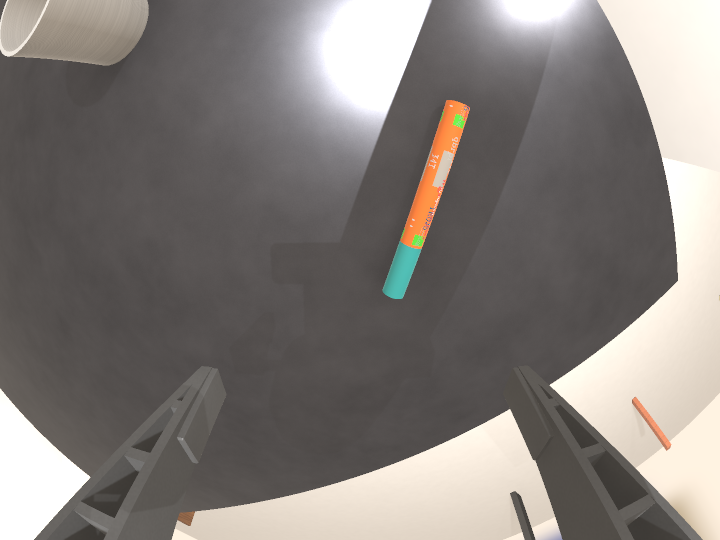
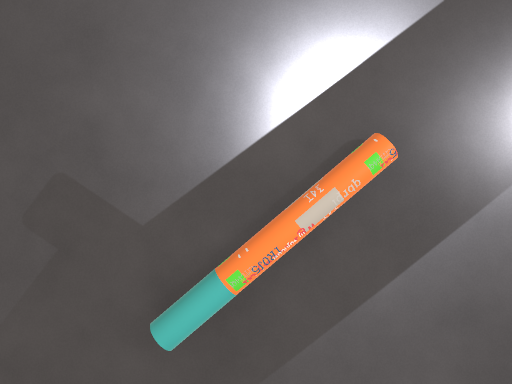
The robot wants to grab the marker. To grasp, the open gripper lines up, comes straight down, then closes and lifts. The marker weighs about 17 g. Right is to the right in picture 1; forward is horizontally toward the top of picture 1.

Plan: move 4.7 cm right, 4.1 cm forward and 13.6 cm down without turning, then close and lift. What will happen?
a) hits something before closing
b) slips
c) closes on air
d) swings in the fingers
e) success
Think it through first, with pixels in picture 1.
Open fingertips: (360, 185) and (497, 192)
Their height above the table: 0.4 cm
Way in: clear.
The fingers overlap it by 1.3 cm from their tips.
Width at the pads: 1.9 cm
Once gripped, the pads press on it head-on.
Weight: about 17 g
Center of mass: (425, 203), 1.1 cm horizontally from the middle of where it's gripped
The pads can hold that.
Answer: e
